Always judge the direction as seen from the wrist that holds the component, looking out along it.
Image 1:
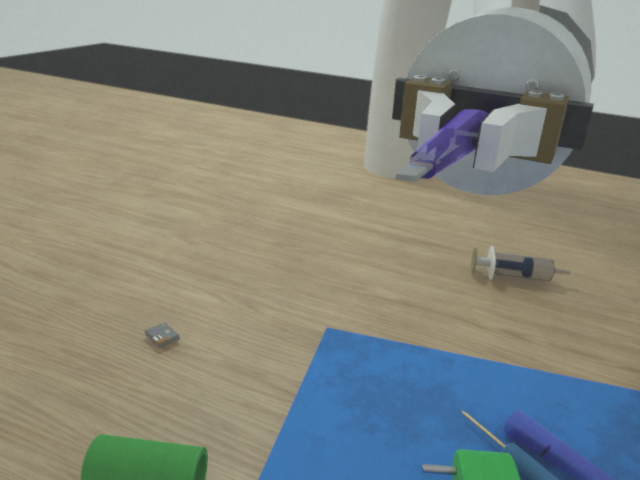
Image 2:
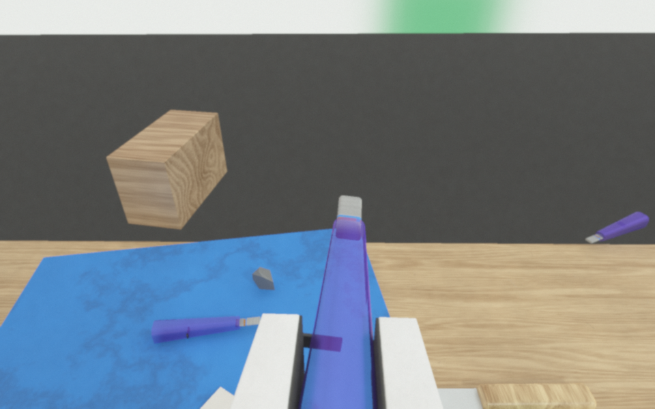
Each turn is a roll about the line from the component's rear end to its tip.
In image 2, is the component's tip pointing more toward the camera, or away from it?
away
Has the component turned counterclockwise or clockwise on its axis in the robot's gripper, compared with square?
clockwise
